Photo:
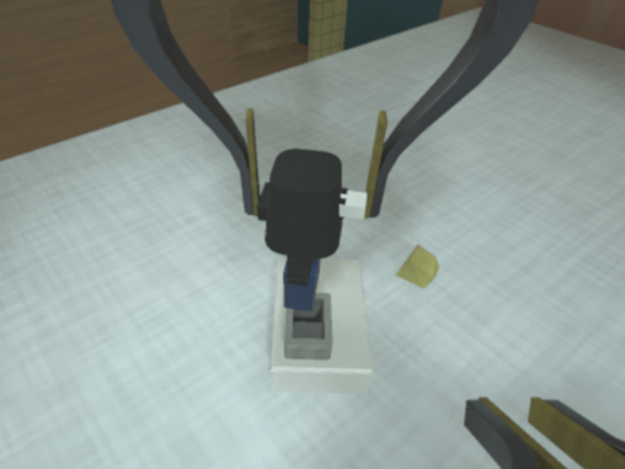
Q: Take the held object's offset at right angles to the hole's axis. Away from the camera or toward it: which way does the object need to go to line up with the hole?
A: away

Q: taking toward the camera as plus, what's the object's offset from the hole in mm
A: +3 mm

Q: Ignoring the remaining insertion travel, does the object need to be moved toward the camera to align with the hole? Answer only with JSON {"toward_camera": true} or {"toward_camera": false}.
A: {"toward_camera": false}

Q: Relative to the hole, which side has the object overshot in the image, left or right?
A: Left

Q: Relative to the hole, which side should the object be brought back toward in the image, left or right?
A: Right

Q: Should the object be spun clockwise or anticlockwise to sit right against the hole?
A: anticlockwise

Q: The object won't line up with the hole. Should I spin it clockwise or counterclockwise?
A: Spin it 9° counterclockwise.

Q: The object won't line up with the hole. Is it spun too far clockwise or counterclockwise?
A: It's spun 9° too far clockwise.

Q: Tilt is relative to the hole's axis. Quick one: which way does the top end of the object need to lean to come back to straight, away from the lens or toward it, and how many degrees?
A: Away from the lens, 3°

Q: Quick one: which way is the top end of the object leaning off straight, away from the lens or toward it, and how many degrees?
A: Toward the lens, 3°

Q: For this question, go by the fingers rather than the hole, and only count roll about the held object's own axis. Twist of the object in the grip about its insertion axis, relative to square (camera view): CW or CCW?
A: CW
